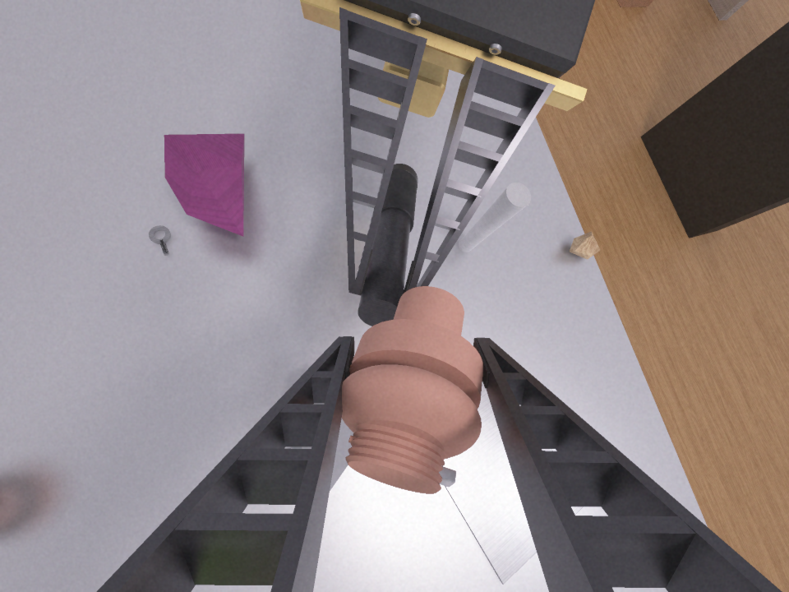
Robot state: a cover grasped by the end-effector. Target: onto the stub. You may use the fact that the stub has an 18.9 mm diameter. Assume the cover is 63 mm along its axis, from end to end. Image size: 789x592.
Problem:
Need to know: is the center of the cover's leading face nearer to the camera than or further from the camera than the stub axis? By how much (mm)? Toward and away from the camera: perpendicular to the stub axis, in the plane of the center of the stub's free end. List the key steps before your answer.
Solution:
Leading end at (431,309), stub at (379,314)
Gap along the axis ≈ 6.4 mm
Pushed straight on, it lands at (431,297)
Its miss has a component of 21.7 px nearer to the camera
Scale that way ≈ 1.59 px/mm
Offset = 21.7 / 1.59 = 13.6 mm
So: 13.6 mm nearer
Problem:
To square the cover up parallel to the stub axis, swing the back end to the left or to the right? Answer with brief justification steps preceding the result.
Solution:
Leading end at (431,309)
50 mm back along its center line: (402,431)
If it were straight, that would be at (427,436)
The difference has a component of 24.5 px to the left
At about 3.36 px/mm, that's 24.5 / 3.36 = 7.3 mm
Its back end leans asin(7.3 / 50) = 8° that way, so its leading end points to the right
So: Right
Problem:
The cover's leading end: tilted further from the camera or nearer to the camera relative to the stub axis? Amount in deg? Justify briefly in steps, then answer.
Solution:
Leading end at (431,309)
50 mm back along its center line: (402,431)
If it were straight, that would be at (427,436)
The difference has a component of 0.2 px nearer to the camera
At about 1.38 px/mm, that's 0.2 / 1.38 = 0.1 mm
Its back end leans asin(0.1 / 50) = 0° that way
So: 0 degrees
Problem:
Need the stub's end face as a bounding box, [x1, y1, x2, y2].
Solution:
[357, 299, 401, 328]
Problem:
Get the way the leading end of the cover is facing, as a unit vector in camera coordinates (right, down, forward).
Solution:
[0.24, -0.70, 0.67]
